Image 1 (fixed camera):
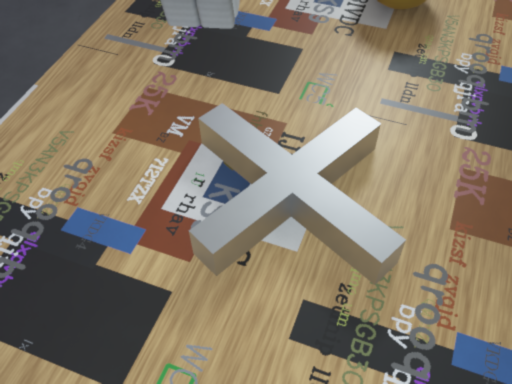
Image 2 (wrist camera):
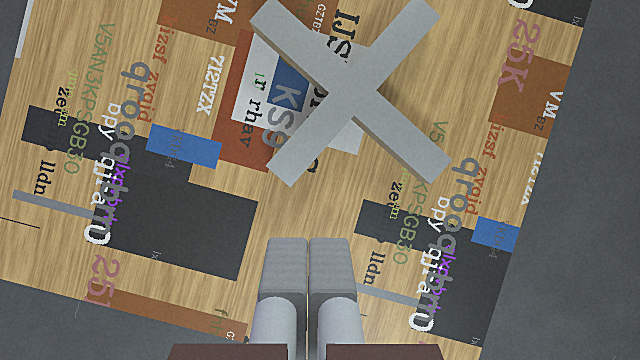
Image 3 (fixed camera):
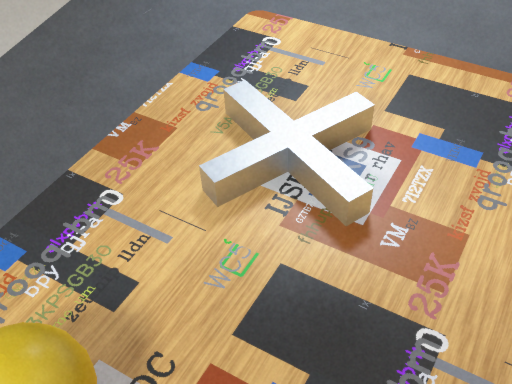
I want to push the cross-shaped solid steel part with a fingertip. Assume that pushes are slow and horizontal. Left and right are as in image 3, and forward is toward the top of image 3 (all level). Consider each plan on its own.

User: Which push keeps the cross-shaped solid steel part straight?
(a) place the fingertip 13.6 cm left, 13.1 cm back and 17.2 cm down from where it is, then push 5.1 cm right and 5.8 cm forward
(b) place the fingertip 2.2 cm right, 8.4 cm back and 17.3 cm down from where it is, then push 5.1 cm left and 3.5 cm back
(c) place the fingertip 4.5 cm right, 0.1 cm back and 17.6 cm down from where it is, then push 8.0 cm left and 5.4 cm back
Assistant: (c)
